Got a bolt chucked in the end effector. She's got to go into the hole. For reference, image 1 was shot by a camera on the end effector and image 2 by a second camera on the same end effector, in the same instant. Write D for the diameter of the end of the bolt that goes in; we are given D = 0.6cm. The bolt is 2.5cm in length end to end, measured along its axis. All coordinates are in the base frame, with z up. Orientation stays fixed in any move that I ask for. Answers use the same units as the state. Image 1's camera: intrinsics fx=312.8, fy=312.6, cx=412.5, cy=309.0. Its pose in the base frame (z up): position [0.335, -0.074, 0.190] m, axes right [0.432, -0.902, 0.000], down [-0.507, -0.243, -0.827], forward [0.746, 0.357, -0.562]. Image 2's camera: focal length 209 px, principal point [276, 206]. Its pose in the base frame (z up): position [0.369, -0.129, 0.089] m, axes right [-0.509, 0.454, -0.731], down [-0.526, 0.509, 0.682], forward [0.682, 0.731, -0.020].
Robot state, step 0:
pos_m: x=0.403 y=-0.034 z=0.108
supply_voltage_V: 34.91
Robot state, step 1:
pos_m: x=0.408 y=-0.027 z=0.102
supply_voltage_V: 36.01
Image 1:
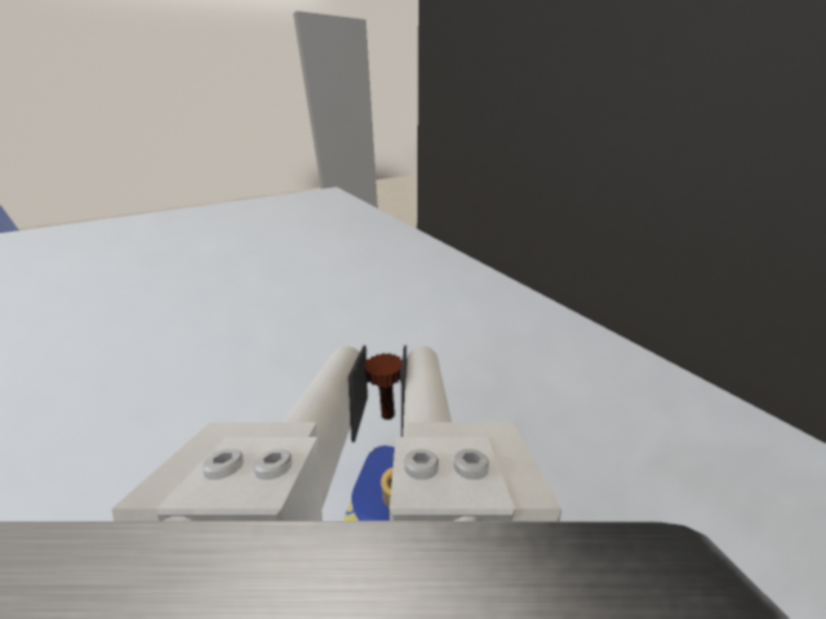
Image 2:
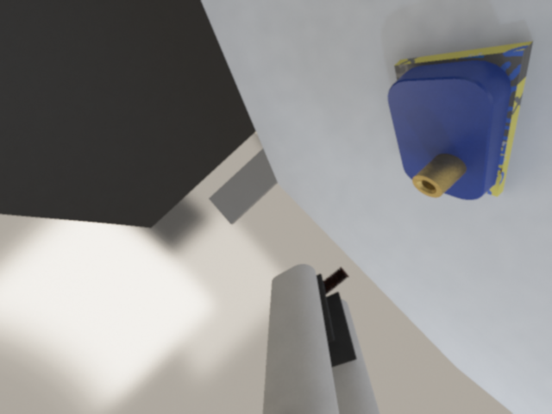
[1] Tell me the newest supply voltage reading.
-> 36.01 V
